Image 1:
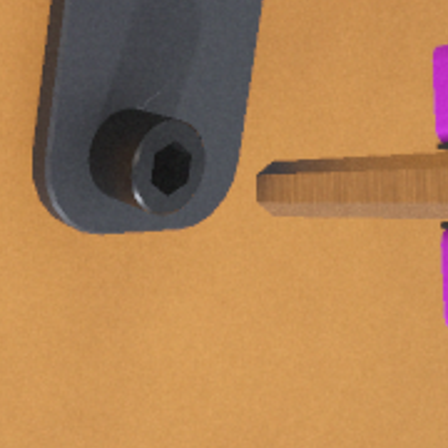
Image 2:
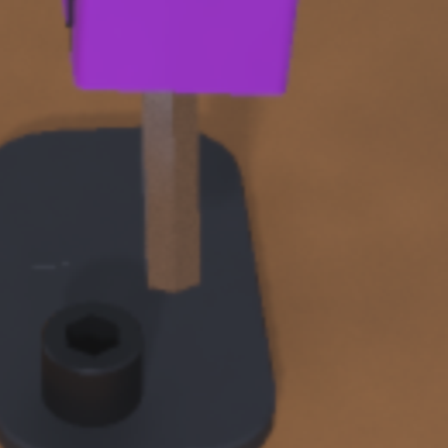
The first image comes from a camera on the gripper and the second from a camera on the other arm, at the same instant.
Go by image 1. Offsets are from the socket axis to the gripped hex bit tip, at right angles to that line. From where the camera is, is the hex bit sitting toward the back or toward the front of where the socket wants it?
back

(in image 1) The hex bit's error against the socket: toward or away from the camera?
Away

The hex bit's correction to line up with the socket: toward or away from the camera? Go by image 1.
Toward

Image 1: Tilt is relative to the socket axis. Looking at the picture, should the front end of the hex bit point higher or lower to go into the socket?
higher

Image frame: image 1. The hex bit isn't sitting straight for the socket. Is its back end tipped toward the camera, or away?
Toward
